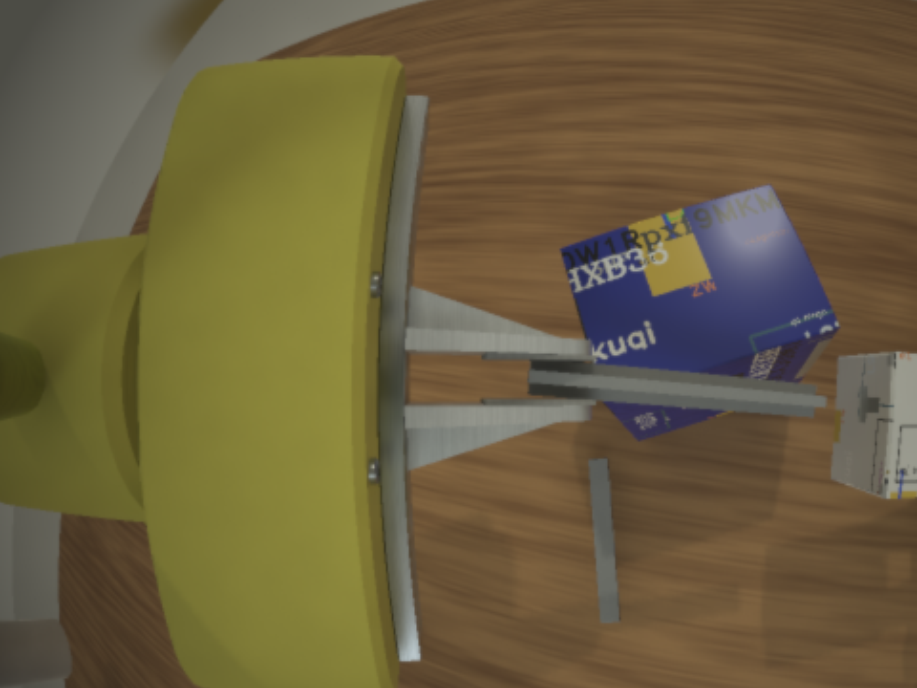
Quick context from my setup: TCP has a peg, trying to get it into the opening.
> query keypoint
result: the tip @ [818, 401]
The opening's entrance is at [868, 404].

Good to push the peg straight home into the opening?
Not yet. Swing the peg's back end 2° toward the bottom of the picture, pivoting on its tip. Move the peg 6.9 mm nearer to the camera. Then slide it straight in.
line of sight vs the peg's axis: 59°
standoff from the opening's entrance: 12.2 mm
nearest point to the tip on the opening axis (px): [831, 403]
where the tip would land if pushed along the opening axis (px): [854, 403]
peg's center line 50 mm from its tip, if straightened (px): [637, 393]
